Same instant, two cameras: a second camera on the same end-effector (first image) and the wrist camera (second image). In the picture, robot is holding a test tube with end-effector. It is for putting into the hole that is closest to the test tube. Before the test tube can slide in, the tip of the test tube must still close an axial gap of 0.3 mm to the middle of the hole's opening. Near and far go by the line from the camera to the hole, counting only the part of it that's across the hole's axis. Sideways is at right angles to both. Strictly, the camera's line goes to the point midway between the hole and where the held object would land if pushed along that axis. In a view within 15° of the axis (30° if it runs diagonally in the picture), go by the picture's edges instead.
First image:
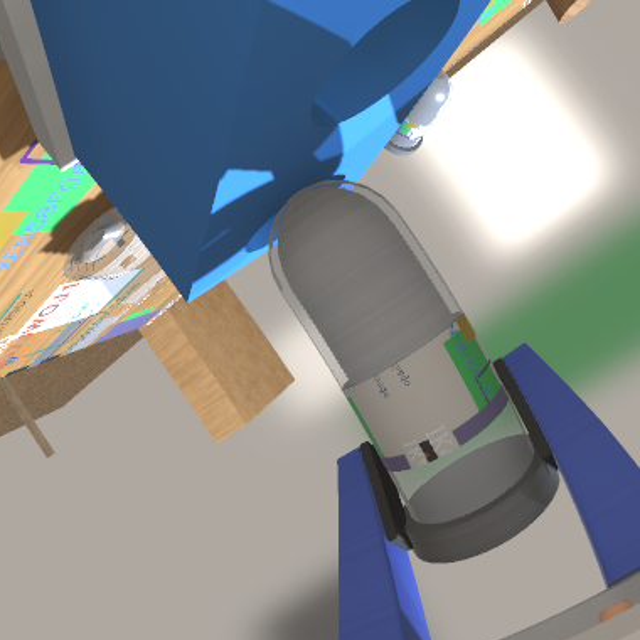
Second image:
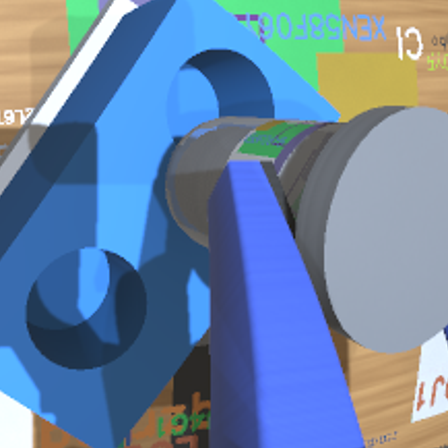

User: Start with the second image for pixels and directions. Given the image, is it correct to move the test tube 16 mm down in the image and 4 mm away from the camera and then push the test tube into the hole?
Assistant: Not yet. That move goes the wrong way. Shift the test tube 16 mm up in the image and 4 mm away from the camera. Then slide it straight in.
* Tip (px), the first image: [298, 195]
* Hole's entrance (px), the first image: [295, 214]
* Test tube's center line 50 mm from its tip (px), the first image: [436, 410]
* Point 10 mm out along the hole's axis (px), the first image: [322, 249]
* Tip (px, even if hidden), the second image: [202, 176]
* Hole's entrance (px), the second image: [222, 110]
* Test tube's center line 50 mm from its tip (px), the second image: [325, 208]
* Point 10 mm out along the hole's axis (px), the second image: [241, 109]
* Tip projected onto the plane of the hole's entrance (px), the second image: [201, 176]
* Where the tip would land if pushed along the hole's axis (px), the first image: [297, 194]

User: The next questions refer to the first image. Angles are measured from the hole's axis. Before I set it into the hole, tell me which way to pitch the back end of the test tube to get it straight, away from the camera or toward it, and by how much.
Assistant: Away from the camera by 2°
